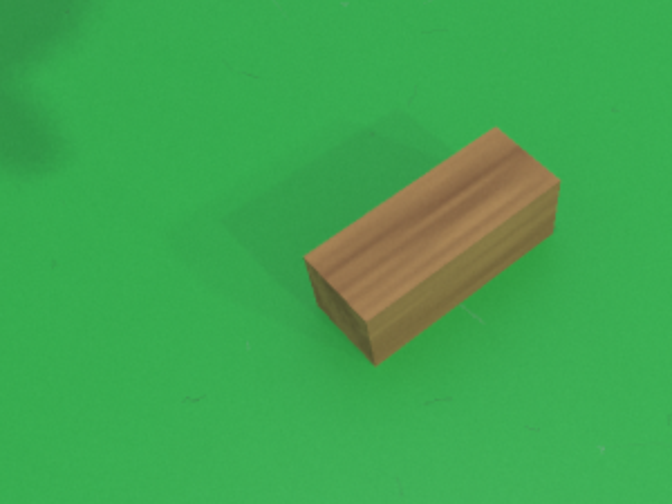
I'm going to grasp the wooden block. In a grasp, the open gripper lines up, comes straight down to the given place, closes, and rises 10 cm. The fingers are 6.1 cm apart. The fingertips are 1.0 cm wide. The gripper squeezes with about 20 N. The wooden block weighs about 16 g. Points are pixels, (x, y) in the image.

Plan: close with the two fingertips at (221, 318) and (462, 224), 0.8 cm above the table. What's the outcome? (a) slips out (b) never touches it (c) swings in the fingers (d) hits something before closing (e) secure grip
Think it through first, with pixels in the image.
Way in: a finger hits the wooden block at (457, 175).
Answer: d
